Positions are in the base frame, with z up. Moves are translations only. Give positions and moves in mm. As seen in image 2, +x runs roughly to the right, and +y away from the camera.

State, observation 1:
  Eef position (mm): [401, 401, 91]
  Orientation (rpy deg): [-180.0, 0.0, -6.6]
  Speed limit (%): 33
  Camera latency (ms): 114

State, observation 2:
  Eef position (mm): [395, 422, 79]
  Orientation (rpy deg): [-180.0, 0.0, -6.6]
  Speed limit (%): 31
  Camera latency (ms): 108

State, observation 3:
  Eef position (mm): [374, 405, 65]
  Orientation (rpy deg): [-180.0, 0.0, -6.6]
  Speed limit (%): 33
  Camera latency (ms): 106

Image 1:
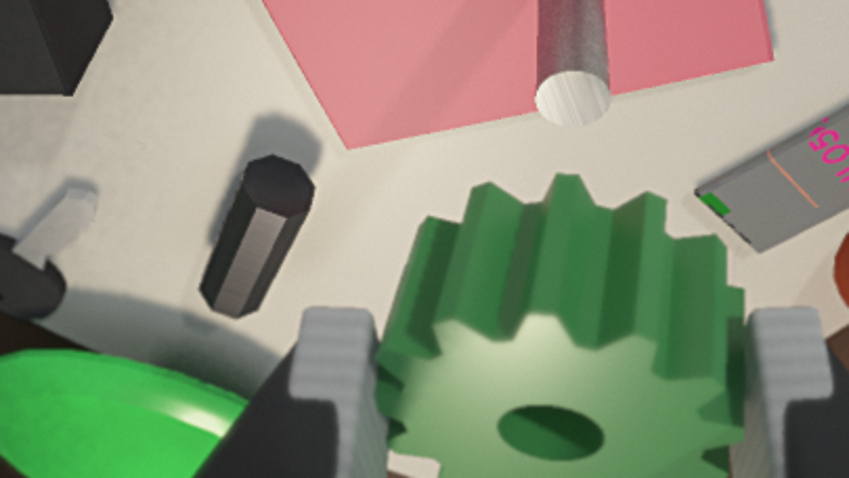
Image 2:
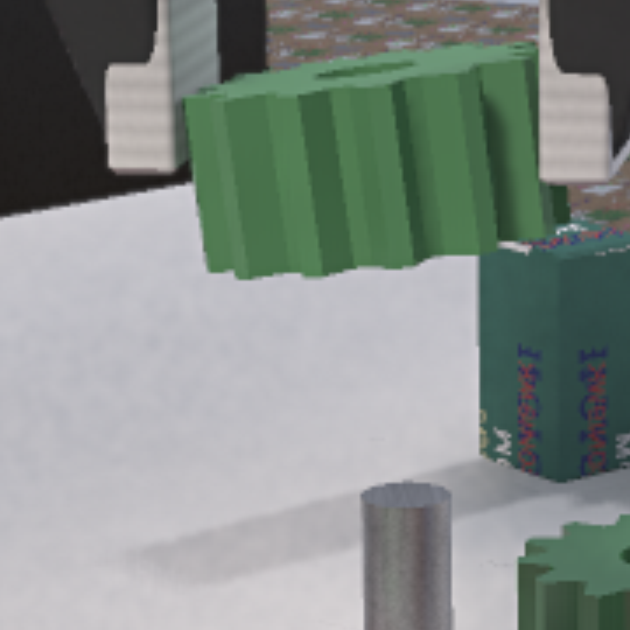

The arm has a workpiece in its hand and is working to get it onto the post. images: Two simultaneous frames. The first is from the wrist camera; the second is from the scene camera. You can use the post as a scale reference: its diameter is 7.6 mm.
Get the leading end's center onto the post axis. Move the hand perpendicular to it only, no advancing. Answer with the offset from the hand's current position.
[1, 3, 0]
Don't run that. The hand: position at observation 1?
[401, 401, 91]
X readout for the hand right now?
374 mm
